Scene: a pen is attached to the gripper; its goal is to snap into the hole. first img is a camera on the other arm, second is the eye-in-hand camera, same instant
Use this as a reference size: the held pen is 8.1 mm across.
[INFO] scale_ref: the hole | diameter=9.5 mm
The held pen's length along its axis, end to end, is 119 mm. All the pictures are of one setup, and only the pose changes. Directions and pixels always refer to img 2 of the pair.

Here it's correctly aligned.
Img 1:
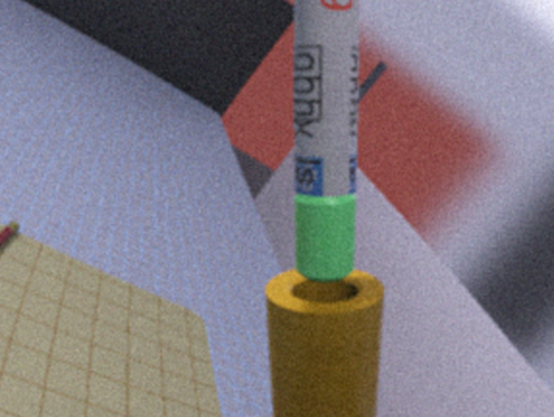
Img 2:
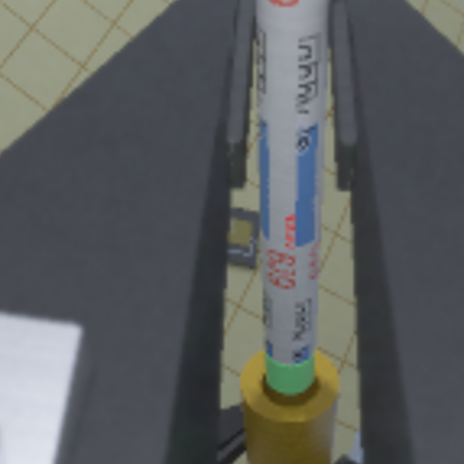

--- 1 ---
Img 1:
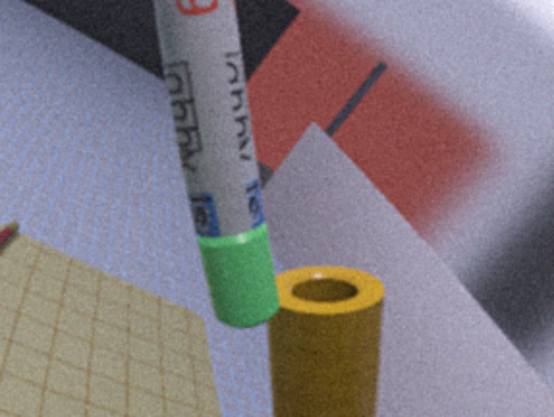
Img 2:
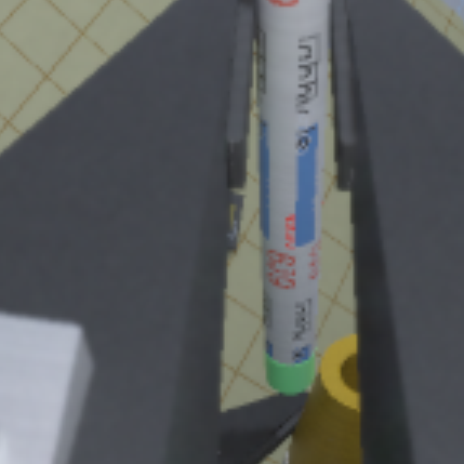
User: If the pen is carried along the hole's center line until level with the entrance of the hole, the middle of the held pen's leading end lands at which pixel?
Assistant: (289, 378)

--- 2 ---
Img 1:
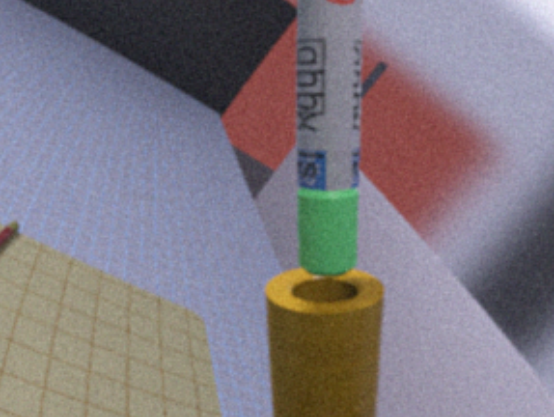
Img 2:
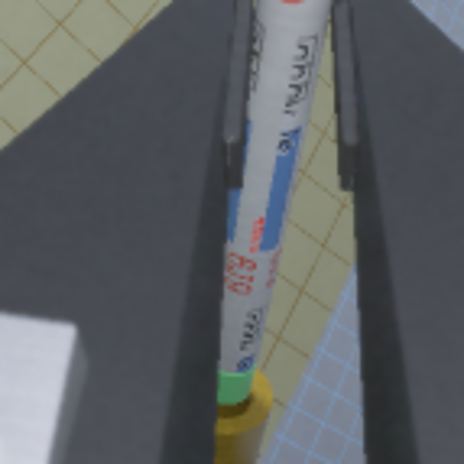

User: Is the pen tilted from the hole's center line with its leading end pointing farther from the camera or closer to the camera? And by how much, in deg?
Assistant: 0 deg

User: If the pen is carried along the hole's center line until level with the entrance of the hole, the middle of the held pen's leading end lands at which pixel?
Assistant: (224, 394)

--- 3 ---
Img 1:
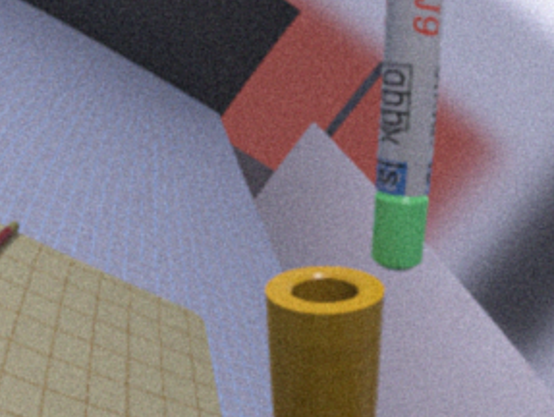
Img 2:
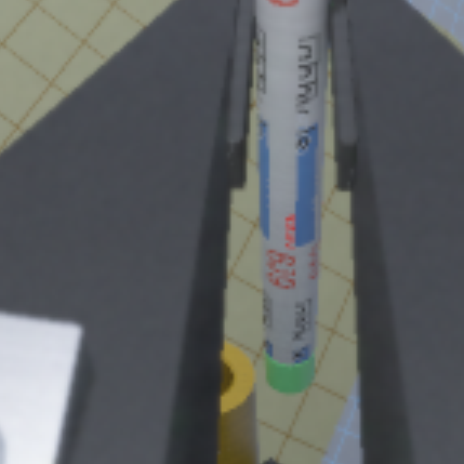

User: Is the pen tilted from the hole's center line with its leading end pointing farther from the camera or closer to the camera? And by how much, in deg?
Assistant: farther, 3 deg

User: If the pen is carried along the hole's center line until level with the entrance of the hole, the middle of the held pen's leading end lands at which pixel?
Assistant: (289, 378)

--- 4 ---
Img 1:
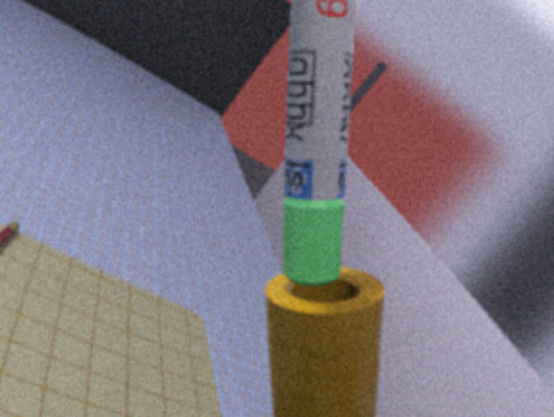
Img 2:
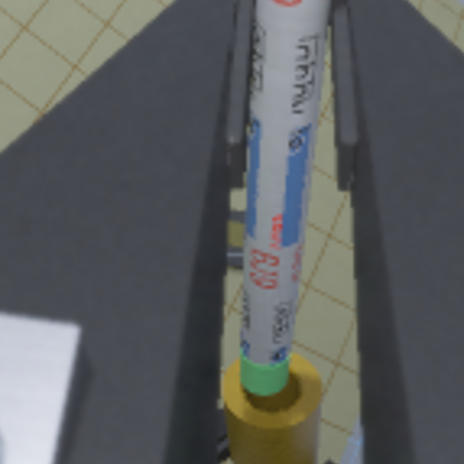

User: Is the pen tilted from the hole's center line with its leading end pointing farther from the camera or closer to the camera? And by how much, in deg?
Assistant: 0 deg

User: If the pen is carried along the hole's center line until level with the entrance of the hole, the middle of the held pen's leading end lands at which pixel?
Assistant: (263, 381)
